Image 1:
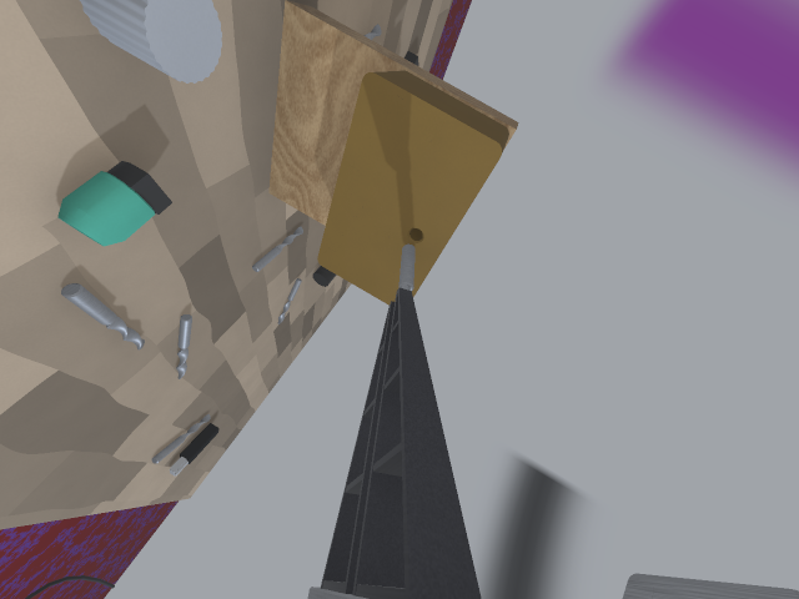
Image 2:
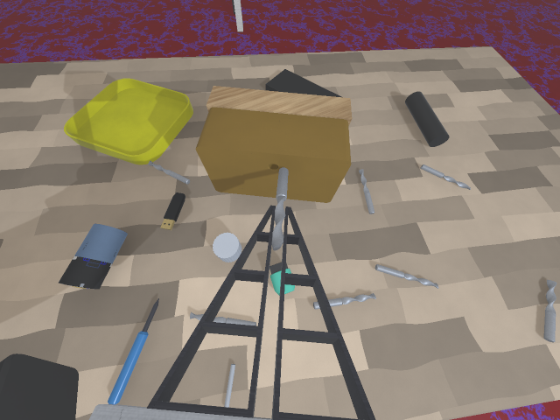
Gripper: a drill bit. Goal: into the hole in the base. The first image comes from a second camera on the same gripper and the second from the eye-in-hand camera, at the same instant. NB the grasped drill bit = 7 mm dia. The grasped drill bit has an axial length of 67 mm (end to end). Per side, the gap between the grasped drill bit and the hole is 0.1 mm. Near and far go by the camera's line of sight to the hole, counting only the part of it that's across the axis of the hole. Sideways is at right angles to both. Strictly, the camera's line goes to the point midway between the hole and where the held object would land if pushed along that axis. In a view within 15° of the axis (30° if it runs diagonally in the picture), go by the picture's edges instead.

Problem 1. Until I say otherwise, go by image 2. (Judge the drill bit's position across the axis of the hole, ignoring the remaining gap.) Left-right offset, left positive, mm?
-8 mm

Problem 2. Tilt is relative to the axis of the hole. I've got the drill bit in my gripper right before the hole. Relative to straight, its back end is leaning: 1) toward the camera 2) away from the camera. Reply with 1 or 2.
1
